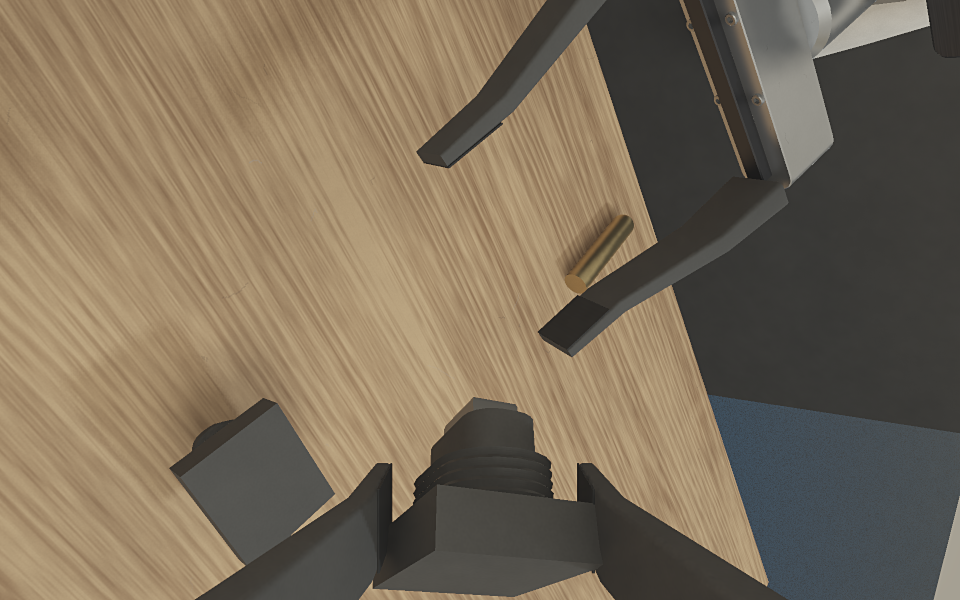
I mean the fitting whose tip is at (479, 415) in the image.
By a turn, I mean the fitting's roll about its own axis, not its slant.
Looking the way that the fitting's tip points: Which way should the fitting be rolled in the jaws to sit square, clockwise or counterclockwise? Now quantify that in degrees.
23 degrees counterclockwise
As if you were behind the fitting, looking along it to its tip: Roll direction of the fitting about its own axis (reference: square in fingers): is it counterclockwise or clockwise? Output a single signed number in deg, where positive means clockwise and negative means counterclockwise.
23
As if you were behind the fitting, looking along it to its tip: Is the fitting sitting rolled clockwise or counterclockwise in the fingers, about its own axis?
clockwise
